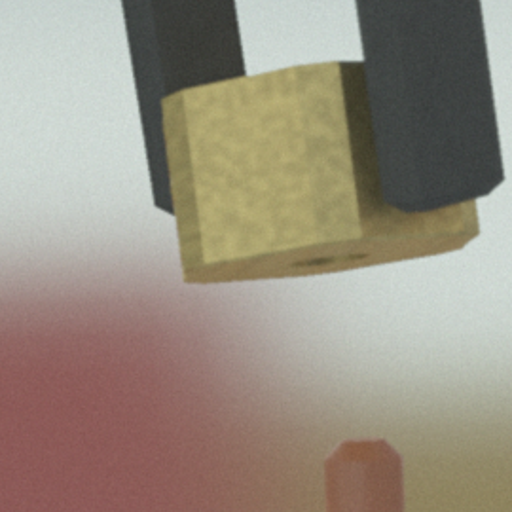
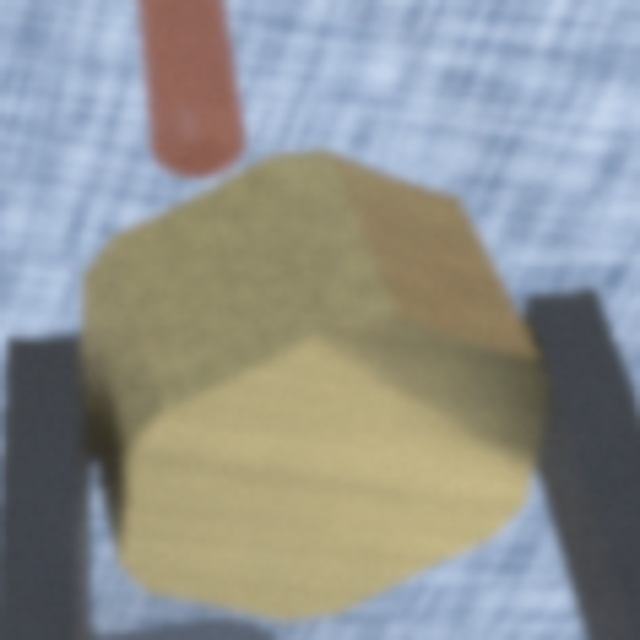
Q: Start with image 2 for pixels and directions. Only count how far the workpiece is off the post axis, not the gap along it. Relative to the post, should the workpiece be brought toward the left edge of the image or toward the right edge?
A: It should be brought toward the left edge.

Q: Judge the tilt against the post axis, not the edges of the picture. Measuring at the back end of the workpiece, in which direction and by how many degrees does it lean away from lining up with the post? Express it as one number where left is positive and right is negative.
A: -8°
